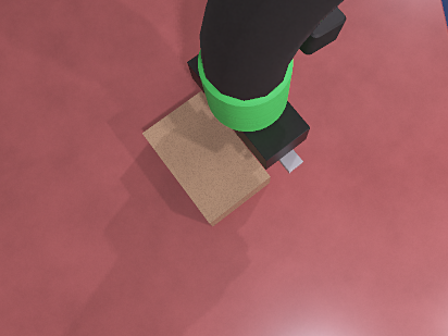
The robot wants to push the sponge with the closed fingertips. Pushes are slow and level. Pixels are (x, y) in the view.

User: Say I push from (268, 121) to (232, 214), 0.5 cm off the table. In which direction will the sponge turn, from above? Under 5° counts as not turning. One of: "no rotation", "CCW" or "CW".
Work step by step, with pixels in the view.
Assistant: In the view, it goes mostly down.
The center of mass is at (207, 158).
The push's line passes right of the center of mass.
Pushing down, right of the center of mass, turns it clockwise.
Answer: CW
